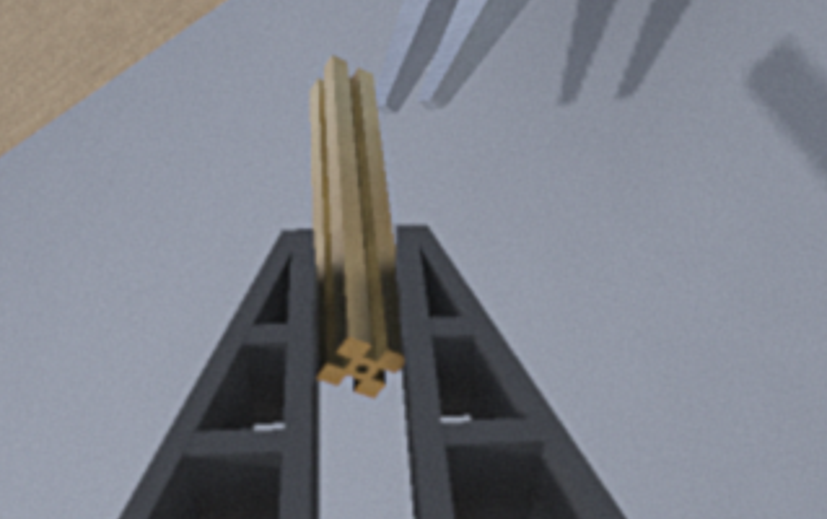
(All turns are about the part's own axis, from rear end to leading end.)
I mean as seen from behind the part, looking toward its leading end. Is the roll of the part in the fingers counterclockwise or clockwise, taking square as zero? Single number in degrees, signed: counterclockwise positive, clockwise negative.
-31
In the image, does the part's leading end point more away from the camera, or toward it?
away
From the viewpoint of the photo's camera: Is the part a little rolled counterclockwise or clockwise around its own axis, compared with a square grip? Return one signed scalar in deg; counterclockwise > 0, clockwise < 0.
-31
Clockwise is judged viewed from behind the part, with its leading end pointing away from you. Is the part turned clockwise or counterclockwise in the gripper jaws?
clockwise
